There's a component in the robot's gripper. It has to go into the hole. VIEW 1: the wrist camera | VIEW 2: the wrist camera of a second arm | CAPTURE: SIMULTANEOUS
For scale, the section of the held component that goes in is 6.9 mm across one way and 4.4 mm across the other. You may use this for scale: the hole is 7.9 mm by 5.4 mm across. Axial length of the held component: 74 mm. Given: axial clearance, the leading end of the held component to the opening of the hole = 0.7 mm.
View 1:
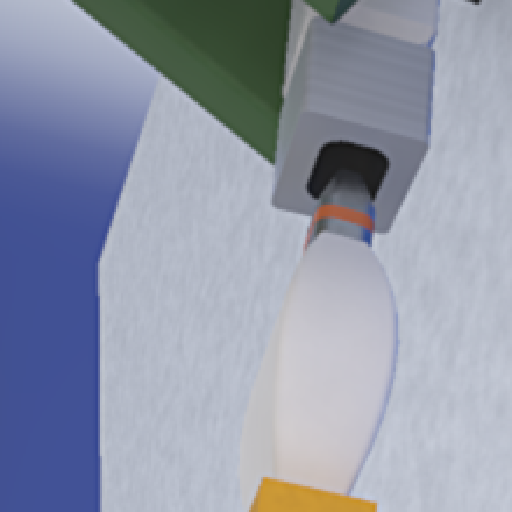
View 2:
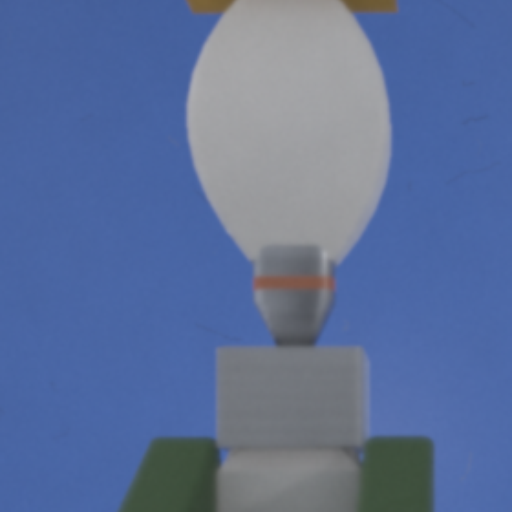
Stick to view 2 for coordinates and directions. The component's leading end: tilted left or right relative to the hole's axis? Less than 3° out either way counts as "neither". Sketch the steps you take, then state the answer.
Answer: Leading end at [295, 347]
20 mm back along its center line: [292, 115]
If it were straight, that would be at [295, 119]
The difference has a component of 2.8 px left
At about 11.6 px/mm, that's 2.8 / 11.6 = 0.2 mm
Its tail end leans asin(0.2 / 20) = 1° that way, so its leading end points right
So: neither
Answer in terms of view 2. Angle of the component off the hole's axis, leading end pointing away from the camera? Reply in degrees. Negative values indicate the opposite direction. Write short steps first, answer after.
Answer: Leading end at [295, 347]
20 mm back along its center line: [292, 115]
If it were straight, that would be at [295, 119]
The difference has a component of 3.9 px towards the camera
At about 4.02 px/mm, that's 3.9 / 4.02 = 1.0 mm
Its tail end leans asin(1.0 / 20) = 3° that way, so its leading end points away from the camera
So: 3
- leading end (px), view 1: [346, 183]
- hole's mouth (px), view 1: [347, 176]
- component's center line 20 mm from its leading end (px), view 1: [312, 414]
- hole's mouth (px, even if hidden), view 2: [296, 355]
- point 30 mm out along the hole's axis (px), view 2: [295, 12]
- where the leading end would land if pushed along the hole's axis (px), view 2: [295, 355]
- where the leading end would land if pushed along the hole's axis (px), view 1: [347, 175]
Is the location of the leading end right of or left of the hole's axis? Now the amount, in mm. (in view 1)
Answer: 0.0 mm
